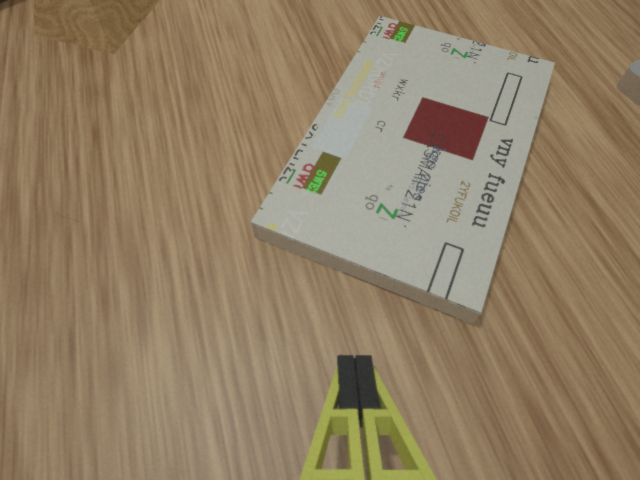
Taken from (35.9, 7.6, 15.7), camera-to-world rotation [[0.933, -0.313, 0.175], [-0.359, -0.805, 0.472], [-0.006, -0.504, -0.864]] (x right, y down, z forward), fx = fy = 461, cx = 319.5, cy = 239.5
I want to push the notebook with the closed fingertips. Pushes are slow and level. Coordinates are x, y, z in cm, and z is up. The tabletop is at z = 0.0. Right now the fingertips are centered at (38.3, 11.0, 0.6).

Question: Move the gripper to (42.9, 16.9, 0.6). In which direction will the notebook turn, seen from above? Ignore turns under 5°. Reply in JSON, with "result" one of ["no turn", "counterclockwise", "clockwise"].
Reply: {"result": "no turn"}

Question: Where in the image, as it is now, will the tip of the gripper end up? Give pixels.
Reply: (403, 187)

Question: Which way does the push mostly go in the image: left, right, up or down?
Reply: up

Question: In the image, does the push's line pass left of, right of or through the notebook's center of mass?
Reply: Through it
